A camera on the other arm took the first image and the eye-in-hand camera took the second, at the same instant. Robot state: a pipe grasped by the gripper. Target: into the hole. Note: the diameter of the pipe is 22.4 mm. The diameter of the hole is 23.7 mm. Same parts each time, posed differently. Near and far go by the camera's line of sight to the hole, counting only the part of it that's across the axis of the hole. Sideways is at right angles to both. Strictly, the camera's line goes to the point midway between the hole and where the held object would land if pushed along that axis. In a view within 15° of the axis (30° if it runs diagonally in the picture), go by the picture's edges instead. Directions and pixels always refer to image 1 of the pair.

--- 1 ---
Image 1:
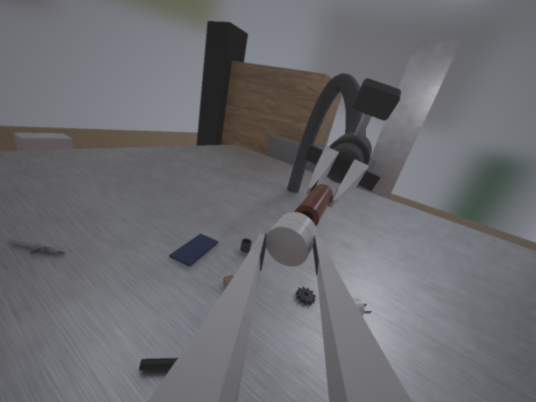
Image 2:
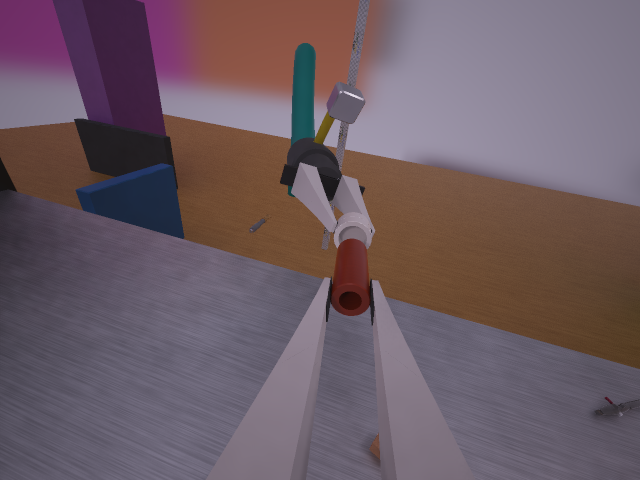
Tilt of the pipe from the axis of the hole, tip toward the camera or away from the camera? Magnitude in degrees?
0°
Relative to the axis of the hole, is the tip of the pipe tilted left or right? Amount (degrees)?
0°
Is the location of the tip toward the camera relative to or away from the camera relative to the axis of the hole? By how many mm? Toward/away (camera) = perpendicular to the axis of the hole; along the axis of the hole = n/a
0 mm
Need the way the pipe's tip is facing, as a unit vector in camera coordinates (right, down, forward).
[-0.43, 0.37, -0.82]
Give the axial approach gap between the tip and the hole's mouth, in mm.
24 mm

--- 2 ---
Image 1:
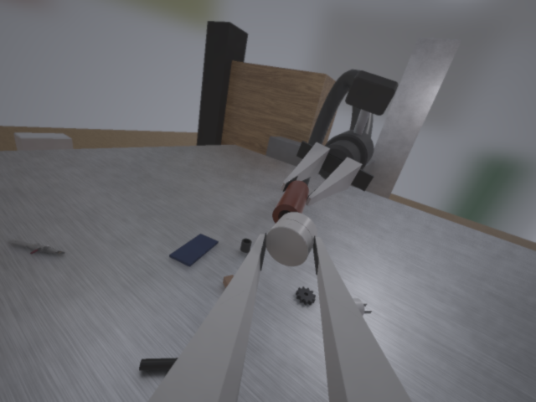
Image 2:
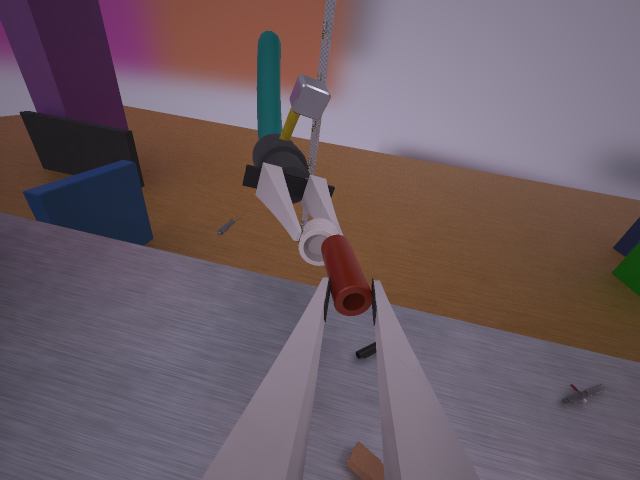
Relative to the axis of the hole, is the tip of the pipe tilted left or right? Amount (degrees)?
Right, 8°
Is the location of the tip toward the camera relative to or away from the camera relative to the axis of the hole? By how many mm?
0 mm
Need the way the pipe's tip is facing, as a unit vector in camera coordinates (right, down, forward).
[-0.28, 0.39, -0.87]
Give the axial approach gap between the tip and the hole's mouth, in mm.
4 mm

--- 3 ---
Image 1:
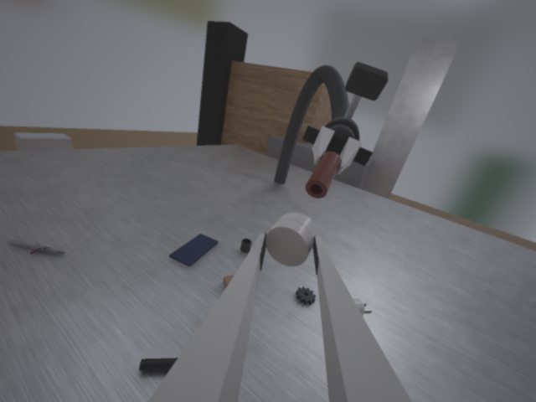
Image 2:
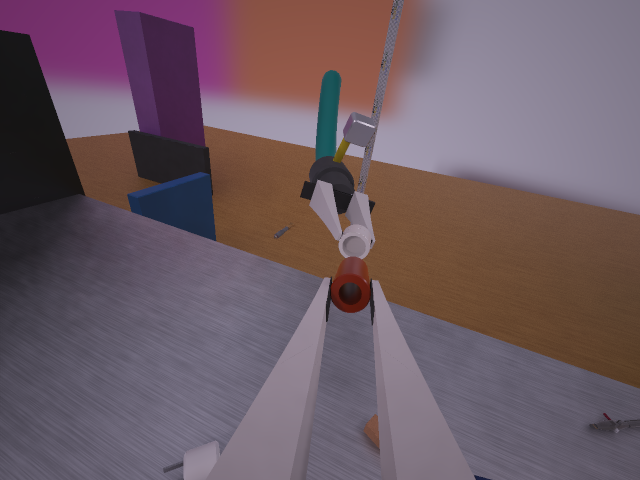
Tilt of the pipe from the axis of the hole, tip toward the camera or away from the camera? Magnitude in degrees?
Away, 16°
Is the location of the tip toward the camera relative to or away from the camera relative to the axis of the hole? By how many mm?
Toward, 8 mm
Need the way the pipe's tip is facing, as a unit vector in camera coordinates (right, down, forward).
[-0.44, 0.62, -0.65]
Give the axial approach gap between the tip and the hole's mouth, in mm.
65 mm

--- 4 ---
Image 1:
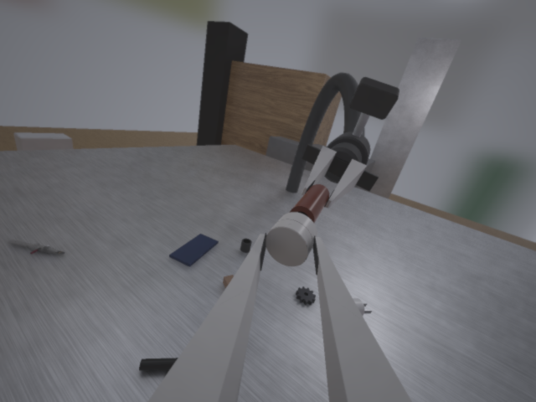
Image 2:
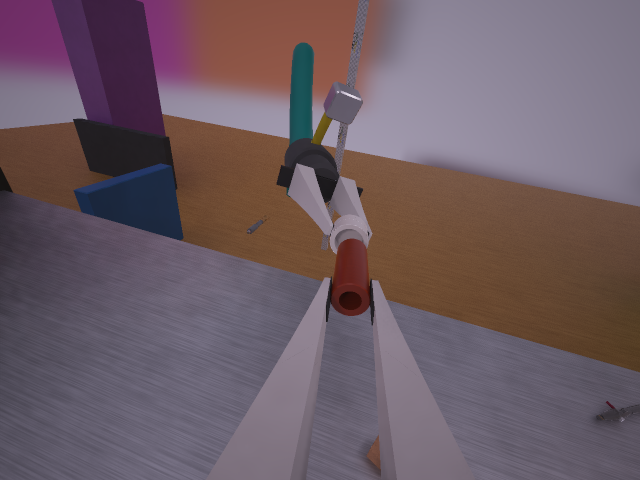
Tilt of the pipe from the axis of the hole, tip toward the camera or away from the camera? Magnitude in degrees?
0°
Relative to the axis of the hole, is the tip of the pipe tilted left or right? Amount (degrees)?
0°
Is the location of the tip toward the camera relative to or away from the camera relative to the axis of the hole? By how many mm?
0 mm
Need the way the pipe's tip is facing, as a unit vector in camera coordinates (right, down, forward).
[-0.43, 0.37, -0.82]
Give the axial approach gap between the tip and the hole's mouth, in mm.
18 mm

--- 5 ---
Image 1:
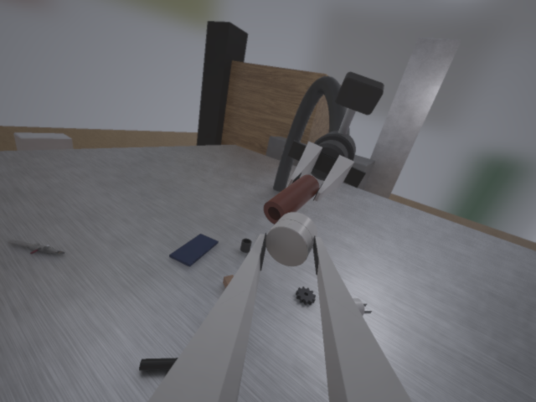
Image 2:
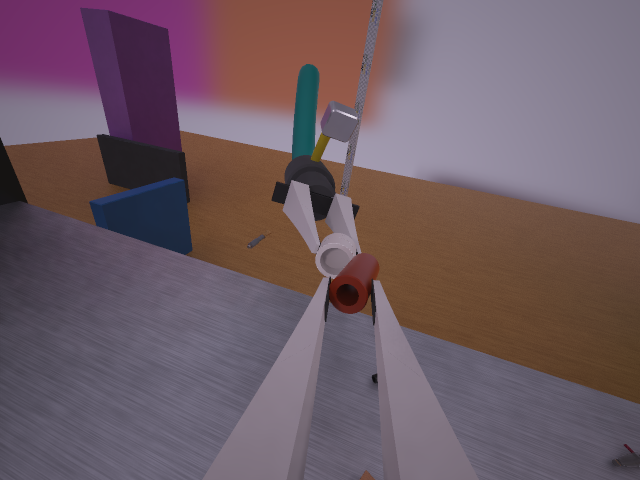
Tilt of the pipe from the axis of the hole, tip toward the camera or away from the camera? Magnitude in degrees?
Away, 13°
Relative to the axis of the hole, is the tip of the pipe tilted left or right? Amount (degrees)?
Left, 6°
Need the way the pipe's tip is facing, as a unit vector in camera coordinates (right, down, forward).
[-0.61, 0.44, -0.66]
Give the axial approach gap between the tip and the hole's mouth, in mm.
5 mm
